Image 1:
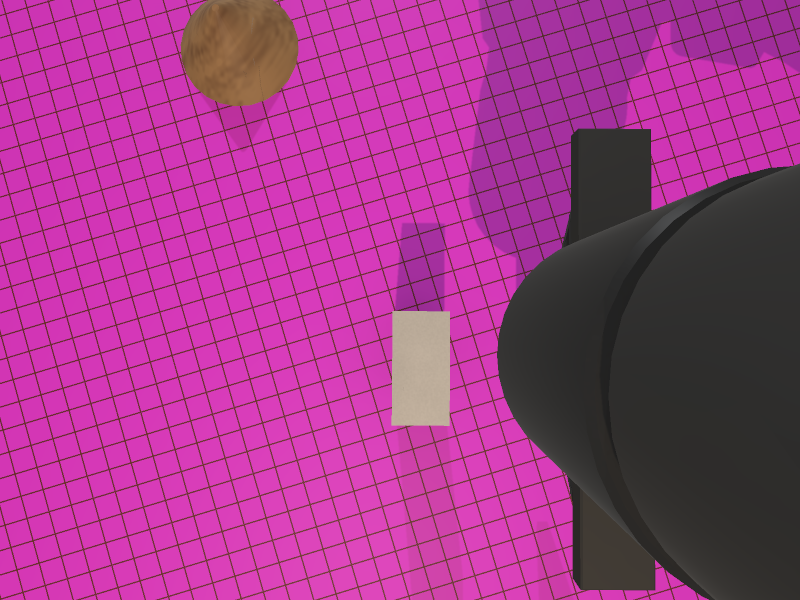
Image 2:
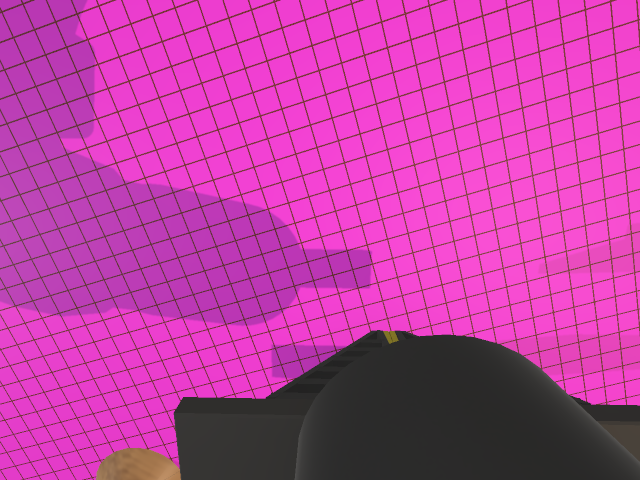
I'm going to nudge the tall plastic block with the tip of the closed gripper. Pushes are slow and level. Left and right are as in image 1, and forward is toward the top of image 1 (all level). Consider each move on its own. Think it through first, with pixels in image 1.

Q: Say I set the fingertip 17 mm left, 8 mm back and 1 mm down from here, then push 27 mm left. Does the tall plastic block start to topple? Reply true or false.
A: Center of mass: (417, 358)
Path: (502, 364) to (428, 364)
The push is 47 mm up, and the edge of the base is 9 mm past the center of mass.
Tipping takes table friction over about 0.2, and most tables have more.
Answer: true

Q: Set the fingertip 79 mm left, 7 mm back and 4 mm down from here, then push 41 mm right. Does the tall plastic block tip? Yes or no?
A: Center of mass: (417, 358)
Path: (333, 361) to (443, 362)
The push is 44 mm up, and the edge of the base is 9 mm past the center of mass.
Tipping takes table friction over about 0.2, and most tables have more.
Answer: Yes
